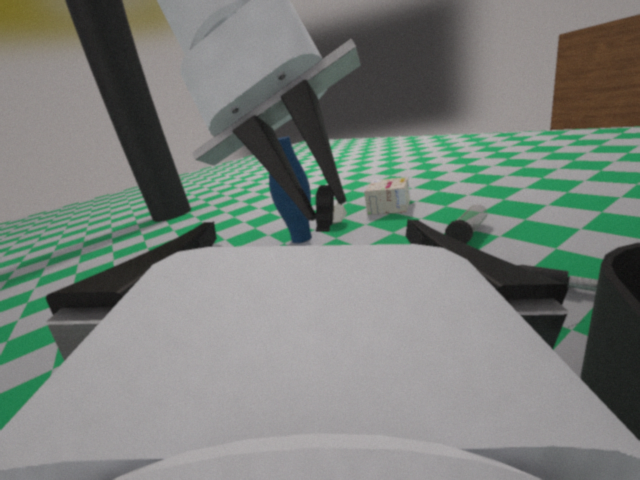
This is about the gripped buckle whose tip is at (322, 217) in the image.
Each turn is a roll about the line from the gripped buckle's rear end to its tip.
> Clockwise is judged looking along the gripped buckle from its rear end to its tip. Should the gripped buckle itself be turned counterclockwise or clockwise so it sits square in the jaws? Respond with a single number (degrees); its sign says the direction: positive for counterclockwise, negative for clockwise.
-31
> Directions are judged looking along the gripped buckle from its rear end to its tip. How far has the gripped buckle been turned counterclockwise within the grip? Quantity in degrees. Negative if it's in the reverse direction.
31
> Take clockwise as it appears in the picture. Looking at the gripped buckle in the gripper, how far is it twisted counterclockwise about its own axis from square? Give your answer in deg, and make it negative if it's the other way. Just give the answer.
-31
